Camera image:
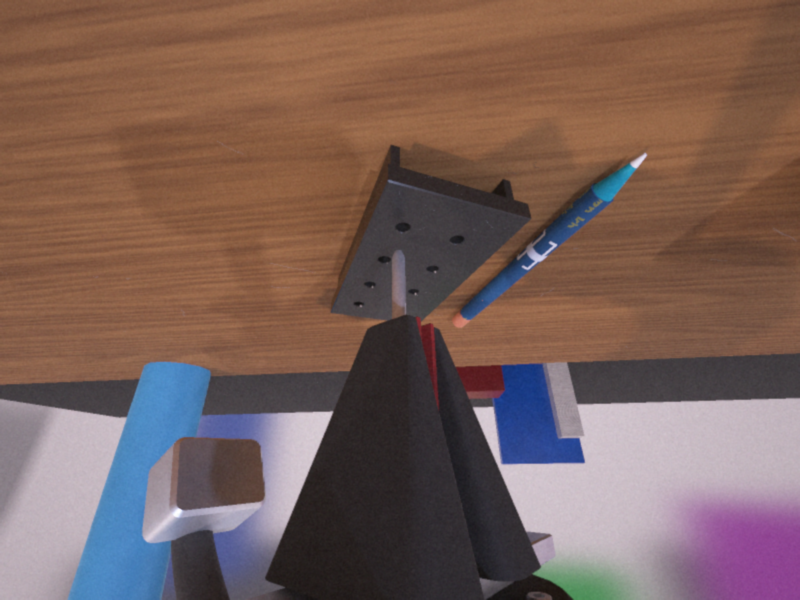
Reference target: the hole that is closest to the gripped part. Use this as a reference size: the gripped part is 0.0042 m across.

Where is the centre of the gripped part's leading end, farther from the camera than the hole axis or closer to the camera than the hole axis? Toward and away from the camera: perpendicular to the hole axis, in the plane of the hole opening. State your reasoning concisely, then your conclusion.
Leading end at [398, 252], hole at [403, 228]
Gap along the axis ≈ 7.3 mm
Pushed straight in, it lands at [398, 234]
Its miss has a component of 6.2 px farther from the camera
Scale that way ≈ 1.9 px/mm
Offset = 6.2 / 1.9 = 3.3 mm
Answer: farther

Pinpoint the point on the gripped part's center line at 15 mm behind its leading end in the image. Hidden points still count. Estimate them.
[398, 291]

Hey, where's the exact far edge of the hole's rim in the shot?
[403, 232]

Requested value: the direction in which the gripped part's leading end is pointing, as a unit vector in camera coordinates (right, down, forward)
[-0.01, -0.87, 0.49]

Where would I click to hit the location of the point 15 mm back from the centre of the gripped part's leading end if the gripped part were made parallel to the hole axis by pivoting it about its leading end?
[398, 292]

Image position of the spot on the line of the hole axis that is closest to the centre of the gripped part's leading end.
[403, 246]
